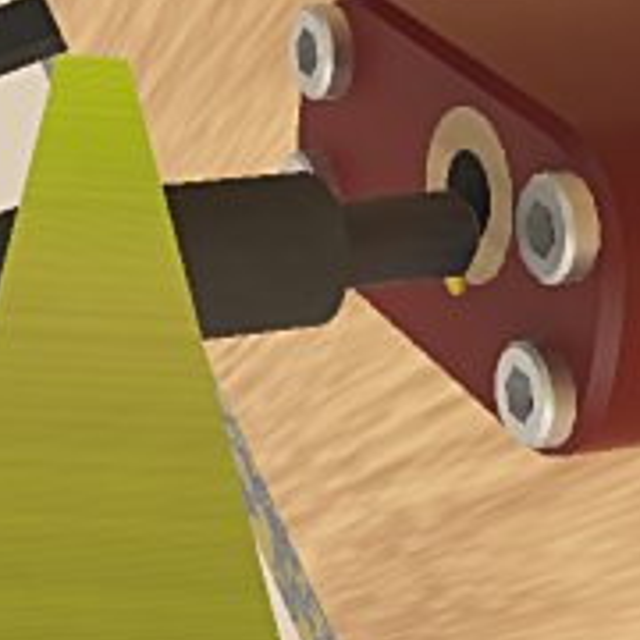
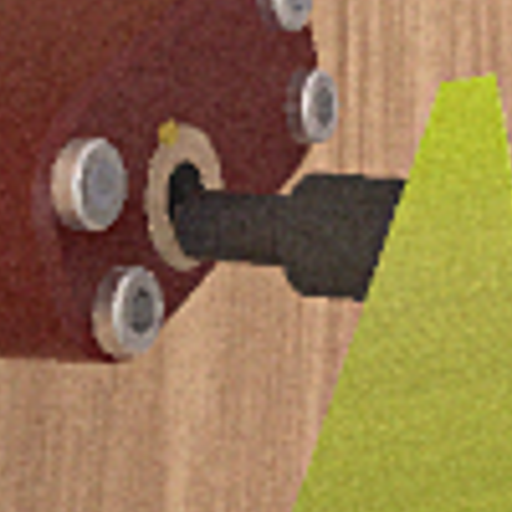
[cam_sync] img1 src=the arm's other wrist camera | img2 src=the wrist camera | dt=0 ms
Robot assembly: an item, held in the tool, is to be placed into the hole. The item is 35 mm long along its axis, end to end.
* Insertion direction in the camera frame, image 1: [0.90, -0.08, 0.43]
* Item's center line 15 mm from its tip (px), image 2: (358, 237)
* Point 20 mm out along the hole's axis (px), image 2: (414, 202)
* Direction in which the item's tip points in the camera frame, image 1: [0.87, -0.09, 0.49]
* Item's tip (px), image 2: (187, 223)
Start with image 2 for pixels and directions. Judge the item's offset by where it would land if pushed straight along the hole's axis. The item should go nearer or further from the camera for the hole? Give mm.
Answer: Further, 4.2 mm.
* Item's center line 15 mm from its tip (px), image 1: (251, 255)
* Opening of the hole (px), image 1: (468, 195)
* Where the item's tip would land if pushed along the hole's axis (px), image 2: (156, 222)
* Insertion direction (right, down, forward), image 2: [-0.95, -0.02, 0.30]
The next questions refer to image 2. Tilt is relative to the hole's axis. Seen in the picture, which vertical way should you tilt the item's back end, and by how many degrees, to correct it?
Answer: Up, 3°
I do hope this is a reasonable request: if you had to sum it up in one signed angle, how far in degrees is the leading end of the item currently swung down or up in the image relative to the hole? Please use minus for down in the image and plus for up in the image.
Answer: +3°
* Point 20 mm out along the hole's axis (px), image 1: (181, 221)
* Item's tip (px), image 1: (463, 231)
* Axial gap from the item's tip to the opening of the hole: 2.8 mm
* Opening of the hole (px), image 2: (185, 197)
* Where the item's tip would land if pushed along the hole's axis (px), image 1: (502, 228)
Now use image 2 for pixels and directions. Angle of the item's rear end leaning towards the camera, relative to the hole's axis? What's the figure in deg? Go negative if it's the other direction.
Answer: +3
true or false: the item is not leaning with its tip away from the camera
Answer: false
